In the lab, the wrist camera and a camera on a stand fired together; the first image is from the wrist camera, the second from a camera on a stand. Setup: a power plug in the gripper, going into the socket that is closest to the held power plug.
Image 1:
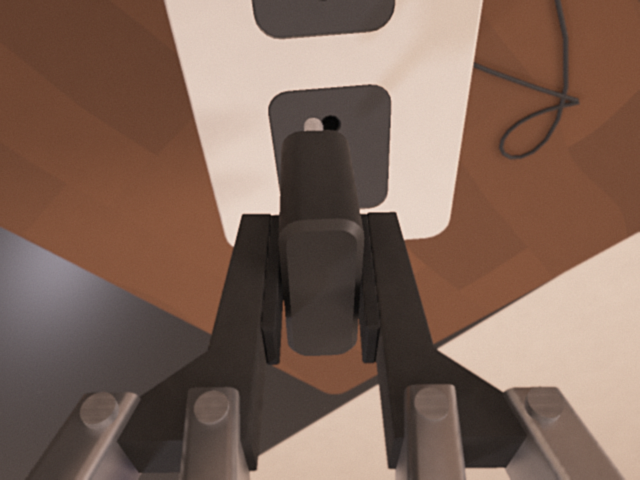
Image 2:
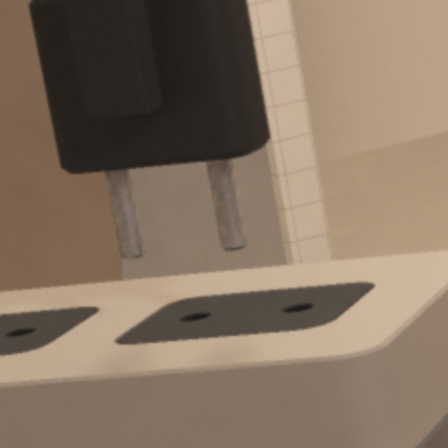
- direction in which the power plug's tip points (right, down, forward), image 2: [0.15, 0.95, 0.26]
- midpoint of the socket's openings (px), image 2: x=246, y=312
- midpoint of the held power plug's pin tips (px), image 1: x=313, y=159
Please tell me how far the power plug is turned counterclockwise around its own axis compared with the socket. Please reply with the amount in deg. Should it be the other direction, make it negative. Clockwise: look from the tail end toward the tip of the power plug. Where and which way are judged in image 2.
-3
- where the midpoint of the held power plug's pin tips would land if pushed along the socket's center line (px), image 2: x=197, y=323
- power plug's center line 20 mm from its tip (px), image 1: x=316, y=209
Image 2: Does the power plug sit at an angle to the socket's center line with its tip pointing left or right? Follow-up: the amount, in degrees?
0°
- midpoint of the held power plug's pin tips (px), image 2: x=183, y=252
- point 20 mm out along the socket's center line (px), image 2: x=225, y=198
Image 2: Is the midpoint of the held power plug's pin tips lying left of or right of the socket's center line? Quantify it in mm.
8.6 mm left
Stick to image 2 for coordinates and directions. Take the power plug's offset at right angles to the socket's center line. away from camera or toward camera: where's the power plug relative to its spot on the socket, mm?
toward camera, 1.9 mm
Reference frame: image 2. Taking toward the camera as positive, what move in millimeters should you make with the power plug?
-1.9 mm
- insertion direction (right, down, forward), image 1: [-0.05, -0.67, 0.74]
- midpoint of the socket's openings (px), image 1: x=332, y=155
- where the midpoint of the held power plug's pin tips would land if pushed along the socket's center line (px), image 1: x=312, y=134
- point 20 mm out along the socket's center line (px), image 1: x=337, y=199
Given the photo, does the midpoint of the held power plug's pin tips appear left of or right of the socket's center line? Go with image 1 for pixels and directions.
left
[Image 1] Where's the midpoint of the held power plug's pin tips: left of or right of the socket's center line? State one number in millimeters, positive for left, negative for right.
4.9
